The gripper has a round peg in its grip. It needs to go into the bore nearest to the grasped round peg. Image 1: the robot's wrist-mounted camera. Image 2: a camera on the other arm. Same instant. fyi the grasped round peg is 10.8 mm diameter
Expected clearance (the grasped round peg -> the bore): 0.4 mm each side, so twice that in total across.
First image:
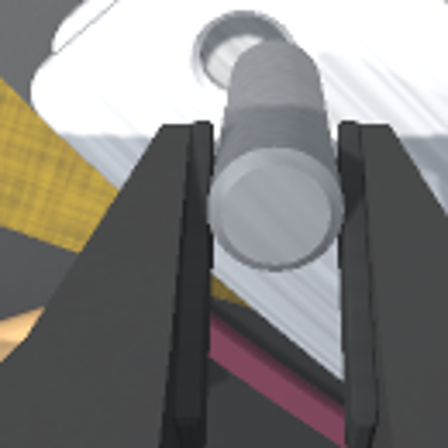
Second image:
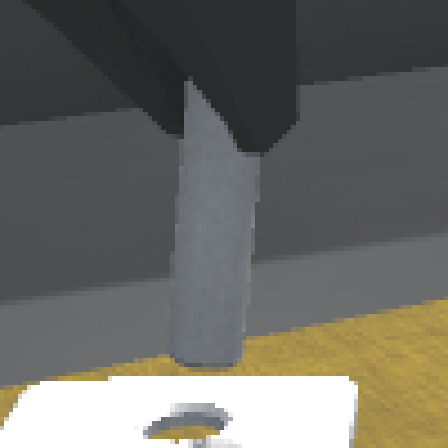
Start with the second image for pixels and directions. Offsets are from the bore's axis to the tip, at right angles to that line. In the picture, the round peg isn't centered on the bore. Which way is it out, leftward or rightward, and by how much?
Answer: Rightward, 3.5 mm
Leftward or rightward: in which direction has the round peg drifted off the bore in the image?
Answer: Rightward
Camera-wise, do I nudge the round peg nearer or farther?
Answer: farther
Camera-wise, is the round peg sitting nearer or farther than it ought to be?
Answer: nearer
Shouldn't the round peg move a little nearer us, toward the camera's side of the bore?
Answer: No
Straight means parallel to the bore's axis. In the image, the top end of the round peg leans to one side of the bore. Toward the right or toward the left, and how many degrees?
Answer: Toward the right, 9°
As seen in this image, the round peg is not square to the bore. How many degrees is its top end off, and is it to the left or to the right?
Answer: 9 degrees, to the right
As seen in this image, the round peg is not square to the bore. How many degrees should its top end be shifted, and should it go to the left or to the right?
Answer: 9 degrees, to the left
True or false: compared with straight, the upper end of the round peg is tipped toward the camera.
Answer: False
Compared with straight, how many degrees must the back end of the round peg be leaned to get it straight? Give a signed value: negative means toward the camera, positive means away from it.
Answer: -7°
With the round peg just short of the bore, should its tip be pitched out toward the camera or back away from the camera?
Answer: Back away from the camera
